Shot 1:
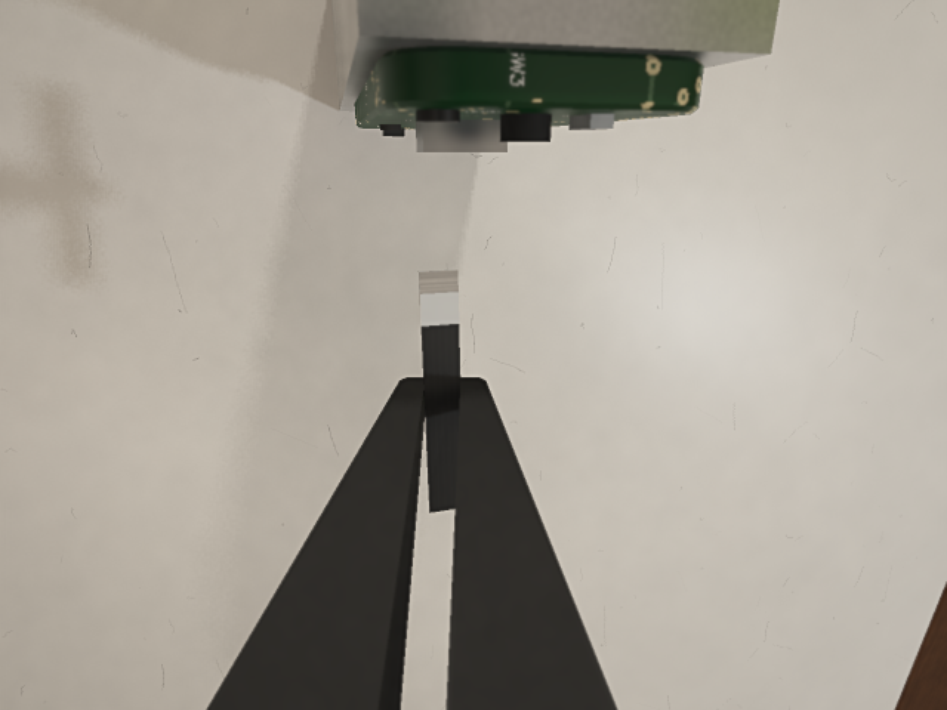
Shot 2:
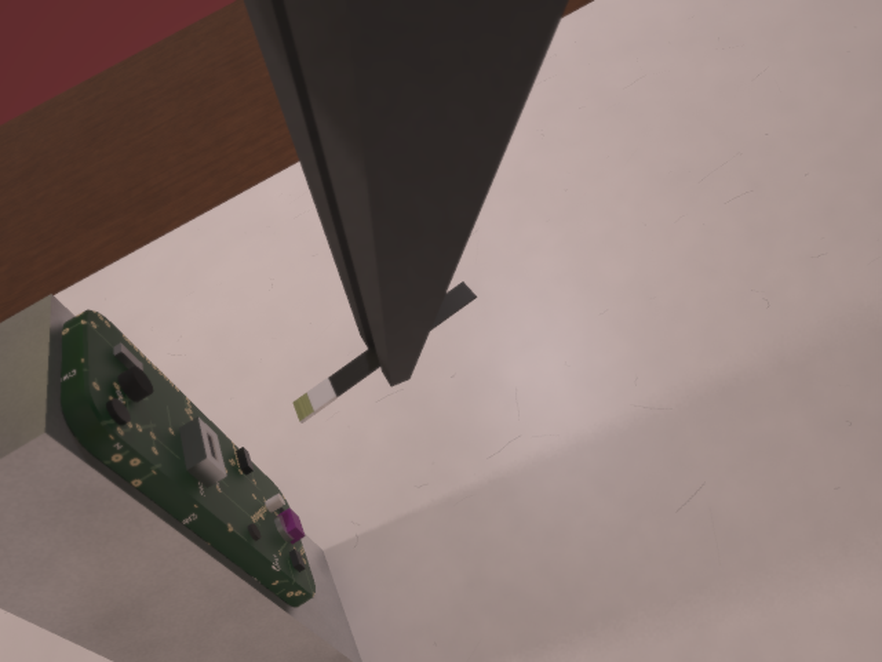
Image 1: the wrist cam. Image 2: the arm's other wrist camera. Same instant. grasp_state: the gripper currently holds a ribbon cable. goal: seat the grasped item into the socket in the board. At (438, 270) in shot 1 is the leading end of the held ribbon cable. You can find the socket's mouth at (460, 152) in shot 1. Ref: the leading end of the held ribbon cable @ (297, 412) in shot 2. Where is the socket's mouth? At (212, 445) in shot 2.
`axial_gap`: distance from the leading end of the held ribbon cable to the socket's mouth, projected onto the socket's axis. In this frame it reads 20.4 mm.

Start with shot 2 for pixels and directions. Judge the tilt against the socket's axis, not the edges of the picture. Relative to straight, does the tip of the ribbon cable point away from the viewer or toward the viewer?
away
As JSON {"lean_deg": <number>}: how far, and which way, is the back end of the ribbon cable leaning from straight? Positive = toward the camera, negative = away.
{"lean_deg": 4}
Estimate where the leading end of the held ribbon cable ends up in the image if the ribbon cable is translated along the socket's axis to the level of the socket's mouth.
(218, 461)
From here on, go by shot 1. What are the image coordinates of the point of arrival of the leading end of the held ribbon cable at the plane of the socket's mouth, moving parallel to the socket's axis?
(435, 152)
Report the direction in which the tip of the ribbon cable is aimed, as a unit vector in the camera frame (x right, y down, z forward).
[-0.02, -0.97, -0.26]
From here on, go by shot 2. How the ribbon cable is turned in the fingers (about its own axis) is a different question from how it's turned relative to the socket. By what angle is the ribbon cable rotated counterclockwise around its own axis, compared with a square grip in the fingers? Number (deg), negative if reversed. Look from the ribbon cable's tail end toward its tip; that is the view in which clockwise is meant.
-16
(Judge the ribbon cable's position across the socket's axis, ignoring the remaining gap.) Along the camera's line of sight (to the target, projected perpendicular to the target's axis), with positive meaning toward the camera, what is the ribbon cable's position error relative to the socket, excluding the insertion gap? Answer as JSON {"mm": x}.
{"mm": 2.1}
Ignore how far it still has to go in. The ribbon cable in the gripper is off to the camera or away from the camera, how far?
To the camera, 2.1 mm.
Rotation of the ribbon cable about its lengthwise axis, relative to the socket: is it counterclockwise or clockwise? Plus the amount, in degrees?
Clockwise, 2°
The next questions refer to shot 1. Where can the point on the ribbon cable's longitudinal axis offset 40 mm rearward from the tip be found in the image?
(445, 470)
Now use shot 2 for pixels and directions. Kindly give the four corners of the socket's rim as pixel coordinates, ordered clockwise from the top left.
(206, 430), (212, 436), (217, 461), (212, 455)
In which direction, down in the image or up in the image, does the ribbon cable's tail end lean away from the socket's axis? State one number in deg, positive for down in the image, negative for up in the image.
-4
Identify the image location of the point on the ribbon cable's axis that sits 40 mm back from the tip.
(439, 311)
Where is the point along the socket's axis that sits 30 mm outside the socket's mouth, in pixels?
(325, 376)
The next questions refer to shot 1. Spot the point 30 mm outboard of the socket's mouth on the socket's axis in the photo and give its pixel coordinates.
(461, 321)
